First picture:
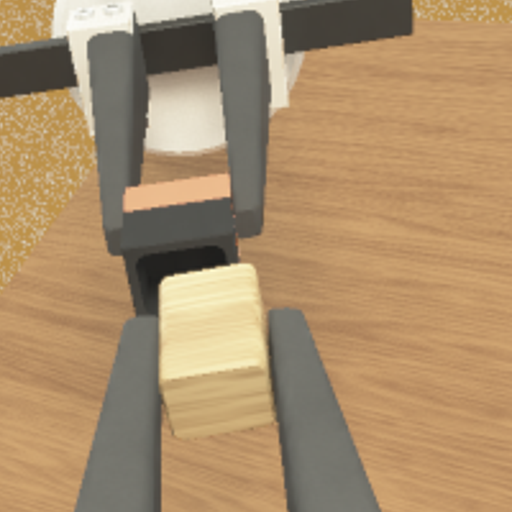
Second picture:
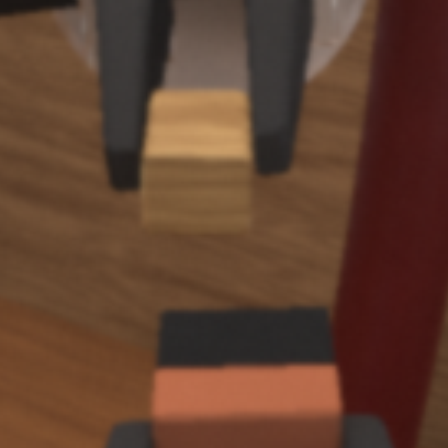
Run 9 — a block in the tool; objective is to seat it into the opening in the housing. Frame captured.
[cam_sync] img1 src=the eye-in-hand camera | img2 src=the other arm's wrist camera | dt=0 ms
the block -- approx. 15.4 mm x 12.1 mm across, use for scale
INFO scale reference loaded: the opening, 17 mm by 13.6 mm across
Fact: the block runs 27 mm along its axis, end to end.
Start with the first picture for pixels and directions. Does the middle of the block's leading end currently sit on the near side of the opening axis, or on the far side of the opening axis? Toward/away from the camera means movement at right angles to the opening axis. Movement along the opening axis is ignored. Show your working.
The first picture: leading end at x=212, y=300, opening at x=184, y=281
The second picture: leading end at x=197, y=196, opening at x=245, y=367
Let g be the gap along the axis, d the offset away from the first picture's camera, and s the offset to the right in the first picture
s ≈ 4.8 mm
In the first picture it looks 3.1 mm out along the axis: 0.51 g + 0.86 d - 0.02 s = 3.1
In the second picture it looks 24.1 mm out along the axis: 0.51 g - 0.86 d - 0.1 s = 24.1
Solving: g = 27.2 mm, d = -12.4 mm
So: Near side

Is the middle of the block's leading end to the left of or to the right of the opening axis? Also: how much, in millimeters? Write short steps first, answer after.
Leading end at x=212, y=300, opening at x=184, y=281
Gap along the axis ≈ 27.3 mm
Pushed straight in, it lands at x=208, y=220
Its miss has a component of 26.0 px right
Scale that way ≈ 5.4 px/mm
Offset = 26.0 / 5.4 = 4.8 mm
So: 4.8 mm right

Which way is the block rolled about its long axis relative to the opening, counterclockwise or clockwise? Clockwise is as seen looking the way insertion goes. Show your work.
Across its leading end, its midline runs from x=169, y=307 to x=257, y=292
Matched to the opening, that would run from x=168, y=306 to x=257, y=294
So it's rolled about 3° counterclockwise
So: Counterclockwise

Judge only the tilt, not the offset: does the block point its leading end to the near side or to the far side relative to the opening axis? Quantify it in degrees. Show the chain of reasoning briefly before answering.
Leading end at x=212, y=300
20 mm back along its center line: x=216, y=373
If it were straight, that would be at x=217, y=372
The difference has a component of 1.4 px to the far side
At about 5.55 px/mm, that's 1.4 / 5.55 = 0.3 mm
Its back end leans asin(0.3 / 20) = 1° that way, so its leading end points to the near side
So: 1° to the near side

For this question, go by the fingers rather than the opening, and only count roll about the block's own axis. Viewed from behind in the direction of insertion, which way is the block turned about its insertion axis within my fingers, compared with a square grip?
Anticlockwise

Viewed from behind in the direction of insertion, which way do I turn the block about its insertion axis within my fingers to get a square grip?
Clockwise
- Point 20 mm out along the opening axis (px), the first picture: x=185, y=340
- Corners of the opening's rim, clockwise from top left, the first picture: x=133, y=256, x=224, y=243, x=233, y=305, x=146, y=317
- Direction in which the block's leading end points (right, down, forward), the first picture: [-0.01, -0.62, 0.78]
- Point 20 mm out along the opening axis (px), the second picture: x=243, y=295
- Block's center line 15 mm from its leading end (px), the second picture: x=199, y=156
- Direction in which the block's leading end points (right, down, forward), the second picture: [0.00, 0.59, -0.81]
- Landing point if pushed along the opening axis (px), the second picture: x=193, y=286
